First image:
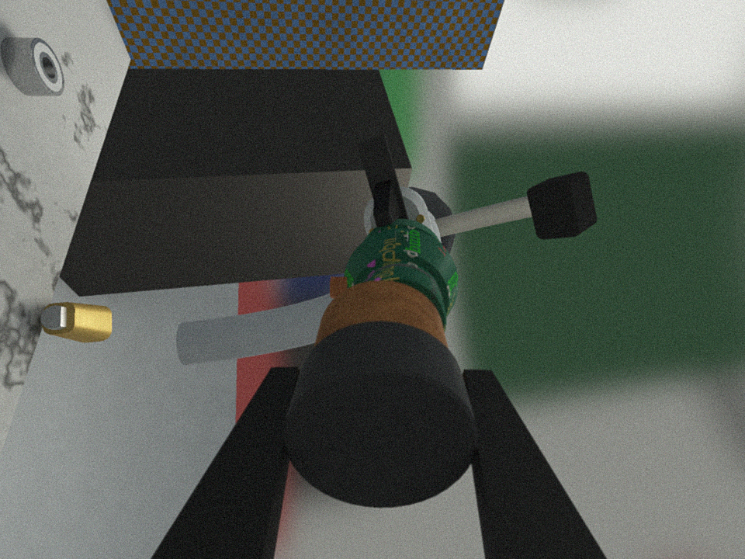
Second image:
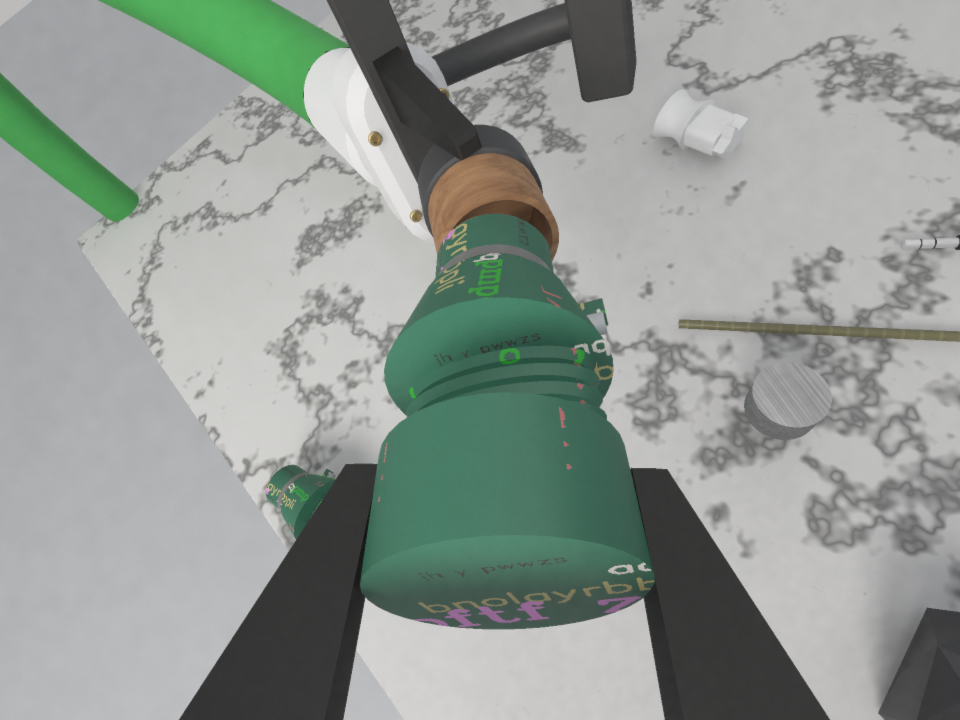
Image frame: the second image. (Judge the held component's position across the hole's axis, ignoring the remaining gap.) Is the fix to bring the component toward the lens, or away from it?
Away from the lens, 5.4 mm.
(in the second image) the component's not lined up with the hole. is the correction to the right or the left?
to the right
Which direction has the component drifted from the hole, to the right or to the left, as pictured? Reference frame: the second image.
It has drifted to the left.
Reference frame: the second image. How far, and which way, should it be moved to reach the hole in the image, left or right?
2.4 mm right
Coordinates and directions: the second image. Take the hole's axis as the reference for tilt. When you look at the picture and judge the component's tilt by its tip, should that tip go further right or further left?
The tip should go further left.
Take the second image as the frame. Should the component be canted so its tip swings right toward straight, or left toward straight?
Left
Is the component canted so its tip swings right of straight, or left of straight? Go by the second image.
Right
